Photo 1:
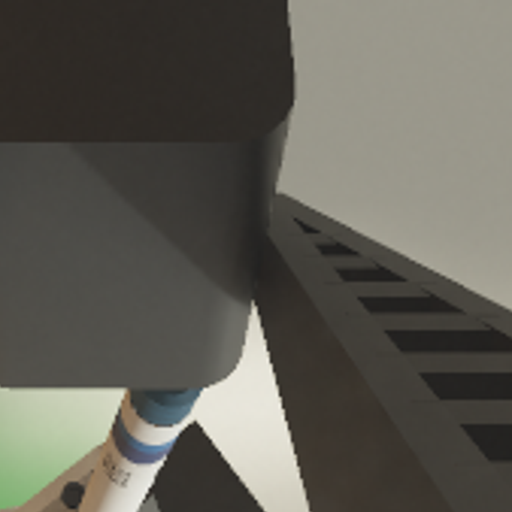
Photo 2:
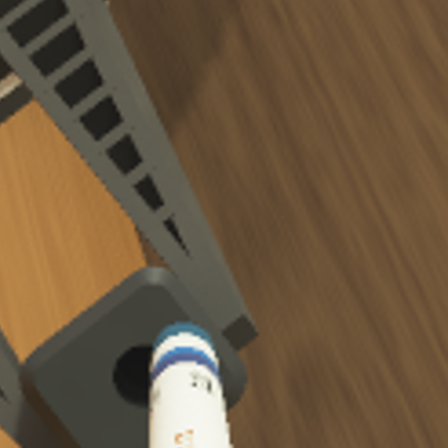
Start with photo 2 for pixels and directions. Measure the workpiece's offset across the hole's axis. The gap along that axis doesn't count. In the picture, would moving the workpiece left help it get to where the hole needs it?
Yes

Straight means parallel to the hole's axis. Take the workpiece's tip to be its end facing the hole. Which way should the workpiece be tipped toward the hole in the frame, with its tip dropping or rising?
dropping

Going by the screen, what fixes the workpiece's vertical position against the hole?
Bring it lower
